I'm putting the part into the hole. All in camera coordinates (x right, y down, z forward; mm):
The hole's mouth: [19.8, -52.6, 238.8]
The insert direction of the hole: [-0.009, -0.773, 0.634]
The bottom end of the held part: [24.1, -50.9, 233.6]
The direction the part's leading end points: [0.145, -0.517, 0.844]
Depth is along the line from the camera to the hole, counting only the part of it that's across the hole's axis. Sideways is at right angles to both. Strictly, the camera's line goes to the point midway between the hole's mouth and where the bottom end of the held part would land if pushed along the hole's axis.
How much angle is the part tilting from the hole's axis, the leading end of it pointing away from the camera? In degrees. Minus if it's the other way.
+20

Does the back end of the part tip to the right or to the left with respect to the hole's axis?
Left

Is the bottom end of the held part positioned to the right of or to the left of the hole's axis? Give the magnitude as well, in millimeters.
Right, 4.7 mm

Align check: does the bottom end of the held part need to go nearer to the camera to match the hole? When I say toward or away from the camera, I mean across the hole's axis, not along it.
No
